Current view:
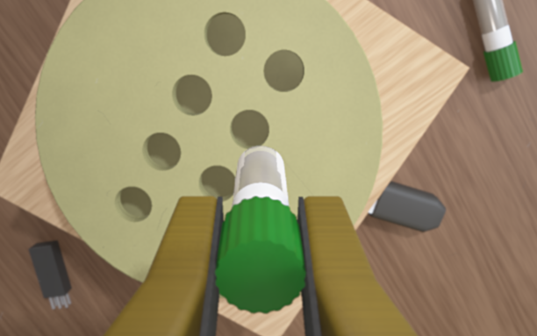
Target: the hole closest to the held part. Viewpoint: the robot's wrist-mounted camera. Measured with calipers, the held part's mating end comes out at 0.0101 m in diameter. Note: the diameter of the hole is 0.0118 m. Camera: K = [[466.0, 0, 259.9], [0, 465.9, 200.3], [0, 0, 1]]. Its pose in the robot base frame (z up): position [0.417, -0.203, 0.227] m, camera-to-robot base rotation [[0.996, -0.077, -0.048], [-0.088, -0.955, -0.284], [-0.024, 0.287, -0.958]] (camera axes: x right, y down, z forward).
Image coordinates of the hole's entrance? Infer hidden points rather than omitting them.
(249, 129)

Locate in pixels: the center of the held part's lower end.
(260, 166)

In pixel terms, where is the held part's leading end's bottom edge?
(260, 185)

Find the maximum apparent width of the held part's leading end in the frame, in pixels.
42

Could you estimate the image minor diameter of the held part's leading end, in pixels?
39

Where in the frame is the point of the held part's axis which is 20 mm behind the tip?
(260, 210)

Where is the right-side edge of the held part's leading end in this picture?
(281, 166)

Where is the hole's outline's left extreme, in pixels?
(229, 129)

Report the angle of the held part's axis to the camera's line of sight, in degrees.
23

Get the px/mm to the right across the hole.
3.4

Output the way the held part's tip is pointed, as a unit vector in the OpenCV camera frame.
[0.00, -0.45, 0.89]

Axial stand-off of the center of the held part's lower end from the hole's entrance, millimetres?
Can't tell exactly when looking along the axis: about 32 to 47 mm. A look from the side would help.

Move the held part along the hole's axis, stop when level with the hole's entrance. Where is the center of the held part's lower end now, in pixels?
(263, 137)

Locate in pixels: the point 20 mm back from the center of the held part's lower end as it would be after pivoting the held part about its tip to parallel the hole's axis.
(257, 191)

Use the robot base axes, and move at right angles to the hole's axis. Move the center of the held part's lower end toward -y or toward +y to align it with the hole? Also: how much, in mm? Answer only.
2.5 mm +y

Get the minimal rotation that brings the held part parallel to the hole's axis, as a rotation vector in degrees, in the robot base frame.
[-10, 0, 0]

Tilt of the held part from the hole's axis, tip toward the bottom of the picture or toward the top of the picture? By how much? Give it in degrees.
10° up

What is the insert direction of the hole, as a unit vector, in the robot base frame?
[0.00, 0.00, -1.00]

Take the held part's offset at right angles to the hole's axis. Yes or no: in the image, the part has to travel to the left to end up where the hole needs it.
Yes

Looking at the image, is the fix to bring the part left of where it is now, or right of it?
The fix is to bring it left.

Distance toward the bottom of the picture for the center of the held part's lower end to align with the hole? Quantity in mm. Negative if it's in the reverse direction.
-2.2

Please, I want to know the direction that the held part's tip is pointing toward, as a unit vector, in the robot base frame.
[-0.01, 0.18, -0.98]
